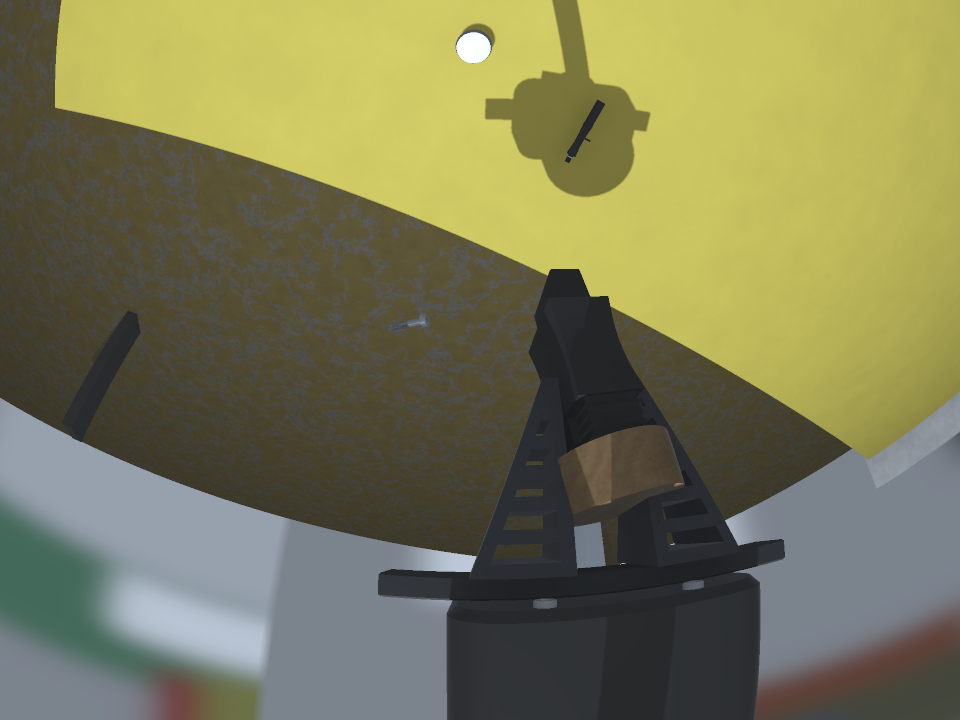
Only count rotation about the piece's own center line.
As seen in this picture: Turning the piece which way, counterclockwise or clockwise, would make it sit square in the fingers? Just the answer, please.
counterclockwise

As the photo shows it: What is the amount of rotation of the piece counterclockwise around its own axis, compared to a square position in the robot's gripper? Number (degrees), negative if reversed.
-6.3

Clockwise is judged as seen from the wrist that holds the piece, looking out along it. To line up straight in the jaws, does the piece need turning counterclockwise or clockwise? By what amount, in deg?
counterclockwise, 6.3°

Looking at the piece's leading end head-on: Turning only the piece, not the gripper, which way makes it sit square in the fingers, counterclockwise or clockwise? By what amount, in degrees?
clockwise, 6.3°
